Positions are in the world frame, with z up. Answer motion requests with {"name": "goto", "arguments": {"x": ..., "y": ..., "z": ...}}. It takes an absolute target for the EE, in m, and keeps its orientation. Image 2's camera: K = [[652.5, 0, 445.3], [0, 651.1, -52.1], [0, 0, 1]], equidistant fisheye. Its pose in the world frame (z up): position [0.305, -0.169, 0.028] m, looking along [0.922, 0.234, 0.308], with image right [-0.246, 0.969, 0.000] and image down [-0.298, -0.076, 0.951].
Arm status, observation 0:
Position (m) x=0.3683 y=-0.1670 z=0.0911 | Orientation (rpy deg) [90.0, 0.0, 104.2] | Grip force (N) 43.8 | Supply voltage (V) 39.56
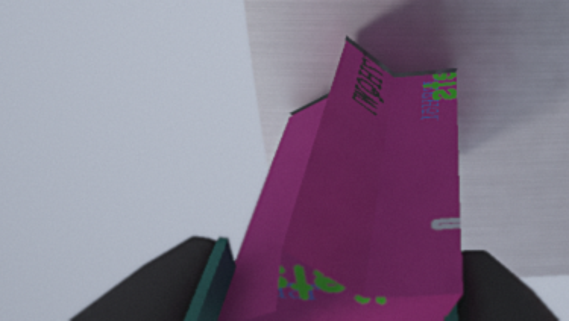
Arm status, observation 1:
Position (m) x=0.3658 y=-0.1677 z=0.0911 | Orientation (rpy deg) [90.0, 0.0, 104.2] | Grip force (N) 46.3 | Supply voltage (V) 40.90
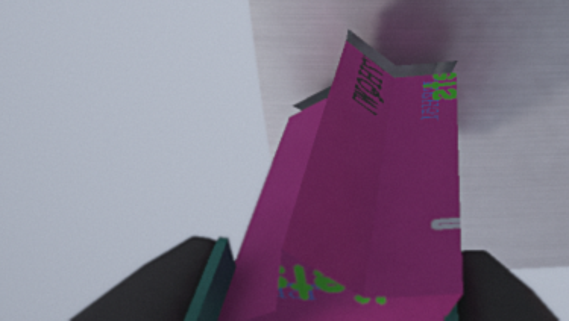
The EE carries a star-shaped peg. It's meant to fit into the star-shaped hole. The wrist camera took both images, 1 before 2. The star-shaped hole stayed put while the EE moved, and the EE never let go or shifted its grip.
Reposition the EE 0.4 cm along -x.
{"name": "goto", "arguments": {"x": 0.3618, "y": -0.1677, "z": 0.0911}}
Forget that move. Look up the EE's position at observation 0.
x=0.3683 y=-0.1670 z=0.0911
